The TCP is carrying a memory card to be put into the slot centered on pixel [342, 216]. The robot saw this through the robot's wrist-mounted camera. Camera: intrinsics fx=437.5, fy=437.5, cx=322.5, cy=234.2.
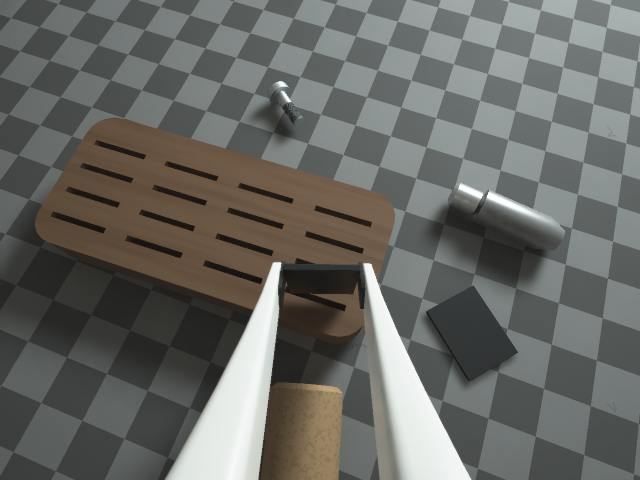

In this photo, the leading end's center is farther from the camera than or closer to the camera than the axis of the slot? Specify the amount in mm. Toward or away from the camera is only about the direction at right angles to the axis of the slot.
33 mm closer
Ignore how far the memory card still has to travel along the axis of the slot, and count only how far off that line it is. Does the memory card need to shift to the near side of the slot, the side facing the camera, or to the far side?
far
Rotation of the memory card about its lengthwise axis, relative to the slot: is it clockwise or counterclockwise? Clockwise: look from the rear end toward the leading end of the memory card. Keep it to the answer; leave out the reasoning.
Counterclockwise
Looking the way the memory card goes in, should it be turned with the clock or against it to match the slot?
With it
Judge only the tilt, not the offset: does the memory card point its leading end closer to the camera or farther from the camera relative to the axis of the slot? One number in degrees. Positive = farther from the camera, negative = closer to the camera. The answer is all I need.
1
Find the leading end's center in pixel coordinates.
(321, 291)
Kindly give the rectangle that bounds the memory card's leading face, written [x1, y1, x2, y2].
[289, 288, 353, 294]
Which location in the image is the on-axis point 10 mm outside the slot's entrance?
(344, 205)
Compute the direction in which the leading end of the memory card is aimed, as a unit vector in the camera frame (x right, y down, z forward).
[-0.01, 0.35, 0.94]
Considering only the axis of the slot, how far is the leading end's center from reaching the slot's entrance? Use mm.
3 mm
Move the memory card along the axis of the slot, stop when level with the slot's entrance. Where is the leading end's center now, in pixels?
(321, 293)
